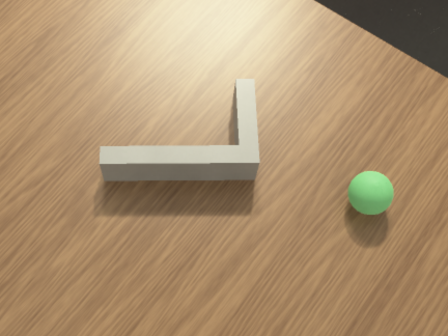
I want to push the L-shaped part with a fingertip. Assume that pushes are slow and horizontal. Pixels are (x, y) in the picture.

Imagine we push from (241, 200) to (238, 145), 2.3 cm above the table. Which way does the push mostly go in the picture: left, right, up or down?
up

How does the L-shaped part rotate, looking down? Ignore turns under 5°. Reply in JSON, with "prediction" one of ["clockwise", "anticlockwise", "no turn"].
{"prediction": "anticlockwise"}
